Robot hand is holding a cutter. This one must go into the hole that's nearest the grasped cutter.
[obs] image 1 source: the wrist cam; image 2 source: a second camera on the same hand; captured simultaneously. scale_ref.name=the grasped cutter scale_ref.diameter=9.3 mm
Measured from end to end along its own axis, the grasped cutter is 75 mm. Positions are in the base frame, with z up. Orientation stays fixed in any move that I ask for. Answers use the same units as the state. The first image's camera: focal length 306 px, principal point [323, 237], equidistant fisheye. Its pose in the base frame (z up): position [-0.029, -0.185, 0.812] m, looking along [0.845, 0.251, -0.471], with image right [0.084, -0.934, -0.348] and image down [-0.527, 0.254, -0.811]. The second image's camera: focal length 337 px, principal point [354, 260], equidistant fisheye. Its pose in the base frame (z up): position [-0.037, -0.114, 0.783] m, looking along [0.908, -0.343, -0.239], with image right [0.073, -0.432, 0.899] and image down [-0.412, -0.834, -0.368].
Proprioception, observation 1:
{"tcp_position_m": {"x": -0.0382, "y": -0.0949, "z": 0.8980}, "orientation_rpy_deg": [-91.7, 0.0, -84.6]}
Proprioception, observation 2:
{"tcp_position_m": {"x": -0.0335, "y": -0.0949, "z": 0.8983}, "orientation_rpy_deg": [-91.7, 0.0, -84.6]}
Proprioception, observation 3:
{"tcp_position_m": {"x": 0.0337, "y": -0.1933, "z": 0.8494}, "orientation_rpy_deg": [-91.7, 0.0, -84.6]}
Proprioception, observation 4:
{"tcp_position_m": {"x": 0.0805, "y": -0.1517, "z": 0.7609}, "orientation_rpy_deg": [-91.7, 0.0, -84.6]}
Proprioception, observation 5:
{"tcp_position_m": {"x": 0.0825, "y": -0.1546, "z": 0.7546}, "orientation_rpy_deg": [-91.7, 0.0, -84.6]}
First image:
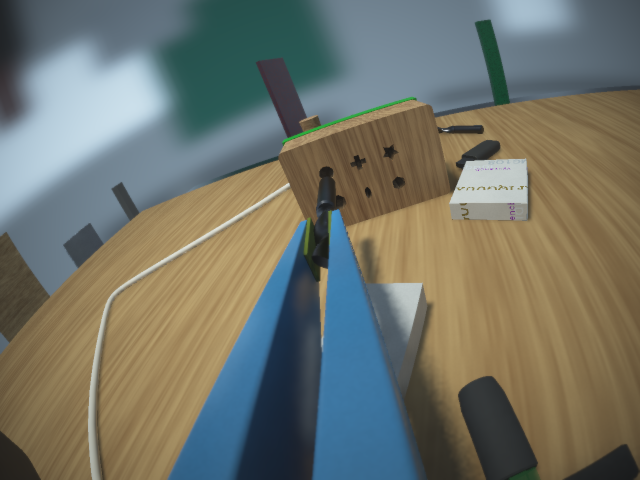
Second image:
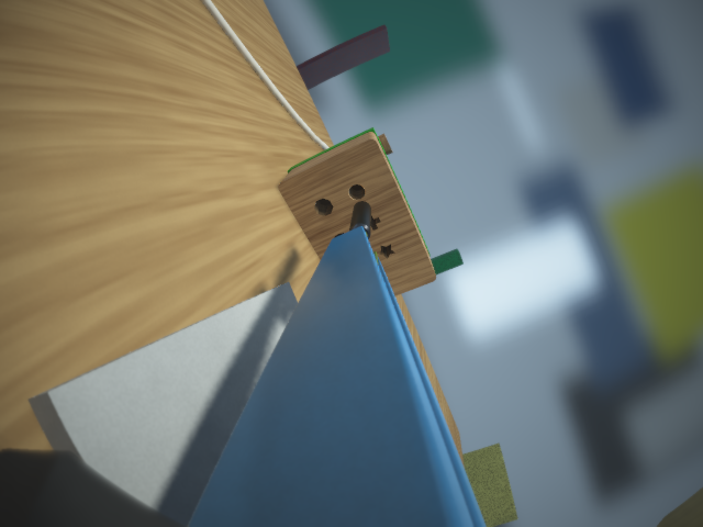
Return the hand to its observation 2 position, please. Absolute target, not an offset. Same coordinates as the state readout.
{"x": -0.0335, "y": -0.0949, "z": 0.8983}
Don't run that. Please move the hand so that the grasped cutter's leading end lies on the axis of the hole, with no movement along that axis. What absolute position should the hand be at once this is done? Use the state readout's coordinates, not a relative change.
{"x": 0.0824, "y": -0.1533, "z": 0.7512}
